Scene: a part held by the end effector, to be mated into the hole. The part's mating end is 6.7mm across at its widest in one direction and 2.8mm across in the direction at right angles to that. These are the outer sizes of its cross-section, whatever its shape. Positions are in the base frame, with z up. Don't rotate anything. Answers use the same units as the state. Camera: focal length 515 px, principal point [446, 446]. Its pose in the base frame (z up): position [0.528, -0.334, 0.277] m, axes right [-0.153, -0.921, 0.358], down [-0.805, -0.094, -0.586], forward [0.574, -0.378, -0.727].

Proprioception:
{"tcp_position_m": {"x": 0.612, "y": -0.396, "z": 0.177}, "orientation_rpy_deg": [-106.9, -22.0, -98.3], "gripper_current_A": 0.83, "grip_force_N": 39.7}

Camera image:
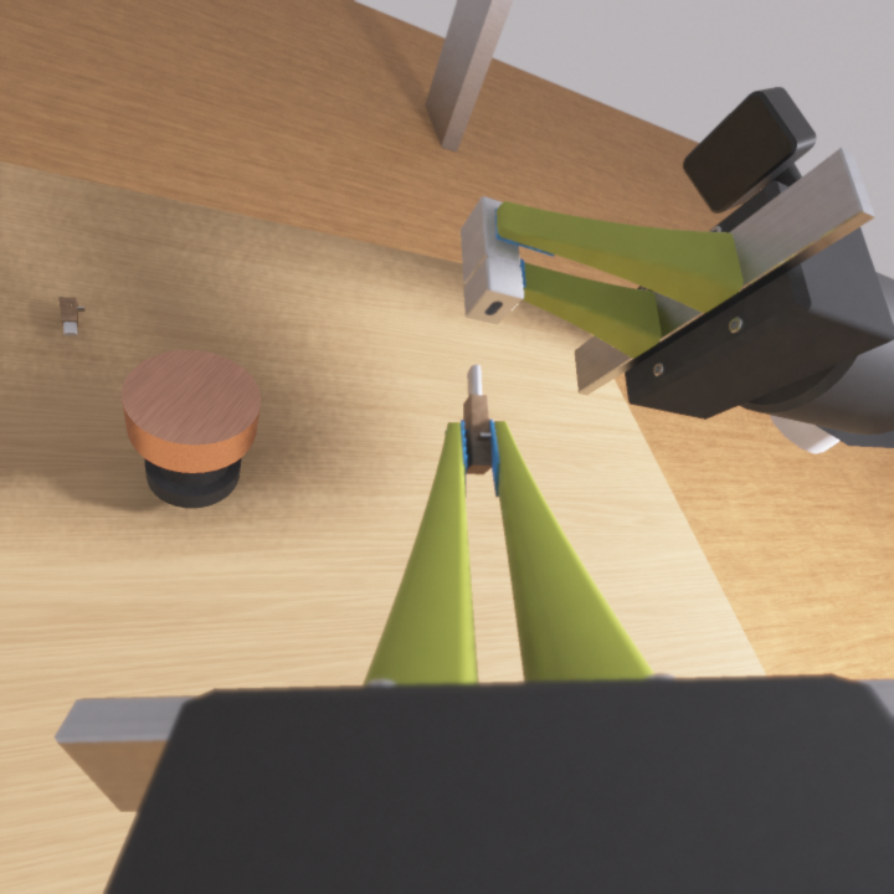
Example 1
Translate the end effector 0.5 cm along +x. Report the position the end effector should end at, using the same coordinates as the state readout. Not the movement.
{"x": 0.617, "y": -0.396, "z": 0.177}
